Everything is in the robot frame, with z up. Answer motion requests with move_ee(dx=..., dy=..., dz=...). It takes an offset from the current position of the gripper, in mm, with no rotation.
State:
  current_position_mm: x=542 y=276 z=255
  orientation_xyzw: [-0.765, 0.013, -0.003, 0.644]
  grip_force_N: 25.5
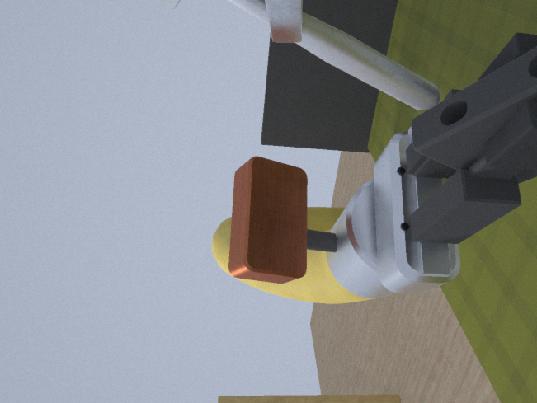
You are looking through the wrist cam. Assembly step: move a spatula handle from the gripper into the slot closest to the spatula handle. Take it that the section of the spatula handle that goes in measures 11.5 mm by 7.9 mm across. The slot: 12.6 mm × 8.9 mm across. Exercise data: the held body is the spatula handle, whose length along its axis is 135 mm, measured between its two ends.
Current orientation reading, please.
[-0.765, 0.013, -0.003, 0.644]
